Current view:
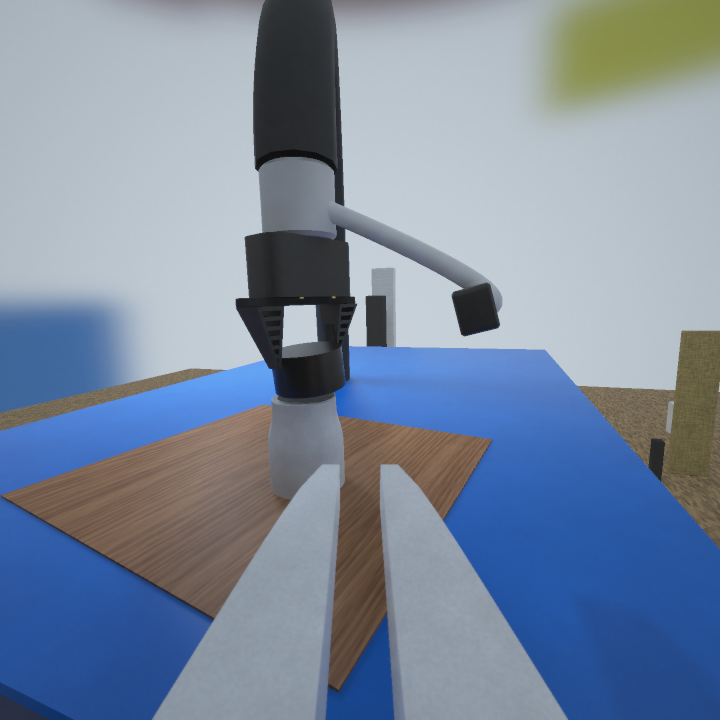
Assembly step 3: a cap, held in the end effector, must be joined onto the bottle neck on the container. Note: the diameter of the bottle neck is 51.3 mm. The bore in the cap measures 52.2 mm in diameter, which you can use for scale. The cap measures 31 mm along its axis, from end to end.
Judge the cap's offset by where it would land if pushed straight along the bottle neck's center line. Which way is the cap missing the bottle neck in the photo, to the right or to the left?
It's missing it to the right.
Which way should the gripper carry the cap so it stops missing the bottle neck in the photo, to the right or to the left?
It should carry it to the left.
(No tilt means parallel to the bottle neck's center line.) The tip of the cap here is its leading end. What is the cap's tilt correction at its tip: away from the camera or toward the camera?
The tip needs 4° toward the camera.
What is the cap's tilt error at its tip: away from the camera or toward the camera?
The tip is off by 4° away from the camera.
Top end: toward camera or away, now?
toward
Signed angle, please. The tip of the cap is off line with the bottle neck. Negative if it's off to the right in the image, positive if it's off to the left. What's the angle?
-5°
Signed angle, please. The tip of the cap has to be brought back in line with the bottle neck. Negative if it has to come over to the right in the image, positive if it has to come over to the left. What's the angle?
5°
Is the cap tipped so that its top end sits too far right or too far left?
left
